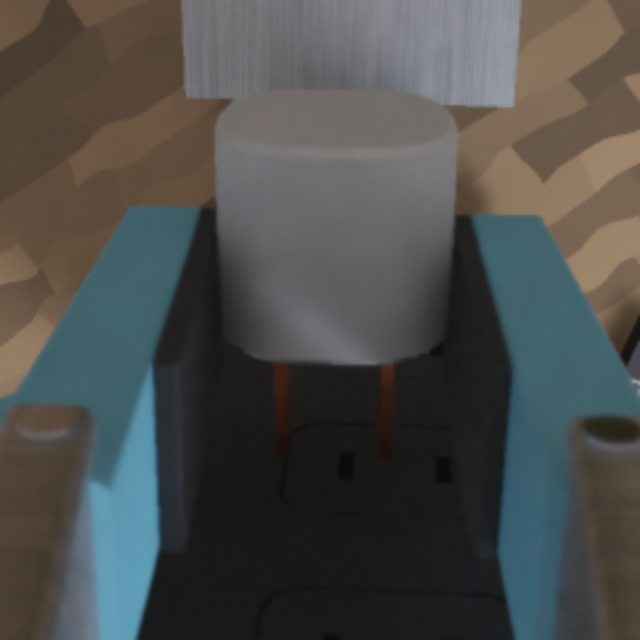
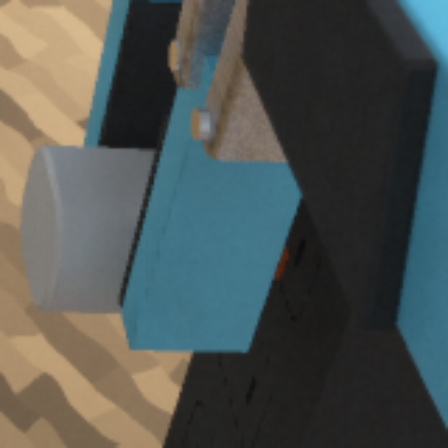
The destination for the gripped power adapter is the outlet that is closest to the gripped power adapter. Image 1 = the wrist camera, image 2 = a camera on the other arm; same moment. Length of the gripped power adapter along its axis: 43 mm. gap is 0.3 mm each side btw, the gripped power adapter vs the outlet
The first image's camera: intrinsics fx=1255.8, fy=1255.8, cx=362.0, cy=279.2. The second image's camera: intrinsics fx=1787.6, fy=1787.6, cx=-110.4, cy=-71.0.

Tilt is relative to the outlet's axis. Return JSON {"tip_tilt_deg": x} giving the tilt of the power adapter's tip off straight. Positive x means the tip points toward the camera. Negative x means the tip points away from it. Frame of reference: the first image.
{"tip_tilt_deg": -2}
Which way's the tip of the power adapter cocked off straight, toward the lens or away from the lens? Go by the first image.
Away
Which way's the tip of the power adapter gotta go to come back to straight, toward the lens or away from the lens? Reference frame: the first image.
Toward
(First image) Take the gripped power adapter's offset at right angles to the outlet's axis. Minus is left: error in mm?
-7.9 mm
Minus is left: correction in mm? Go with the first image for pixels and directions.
7.9 mm
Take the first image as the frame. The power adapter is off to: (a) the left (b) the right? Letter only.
a
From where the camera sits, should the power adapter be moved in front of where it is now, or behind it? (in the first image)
behind
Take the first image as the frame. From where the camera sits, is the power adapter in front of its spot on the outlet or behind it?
in front
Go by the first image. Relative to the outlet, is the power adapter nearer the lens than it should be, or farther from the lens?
Nearer
